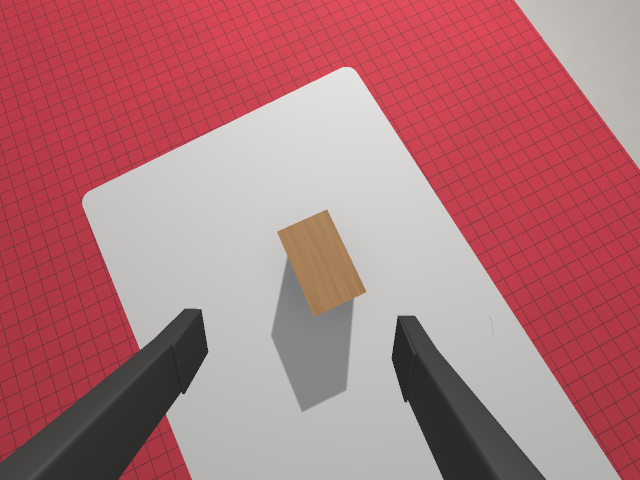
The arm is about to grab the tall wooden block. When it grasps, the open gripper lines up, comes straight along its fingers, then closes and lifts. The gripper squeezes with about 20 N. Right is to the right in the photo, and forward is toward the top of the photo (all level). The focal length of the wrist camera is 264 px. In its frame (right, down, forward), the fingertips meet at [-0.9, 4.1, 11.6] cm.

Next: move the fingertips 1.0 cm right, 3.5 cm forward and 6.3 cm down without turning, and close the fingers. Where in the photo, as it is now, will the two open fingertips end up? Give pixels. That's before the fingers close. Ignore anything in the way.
[262, 263] and [382, 267]

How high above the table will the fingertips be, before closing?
4.1 cm

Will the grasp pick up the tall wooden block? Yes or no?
Yes

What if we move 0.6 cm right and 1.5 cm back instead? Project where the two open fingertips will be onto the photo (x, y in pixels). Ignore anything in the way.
[216, 366] and [409, 373]

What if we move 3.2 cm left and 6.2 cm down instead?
[198, 315] and [321, 319]

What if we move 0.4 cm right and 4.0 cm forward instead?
[219, 242] and [398, 247]
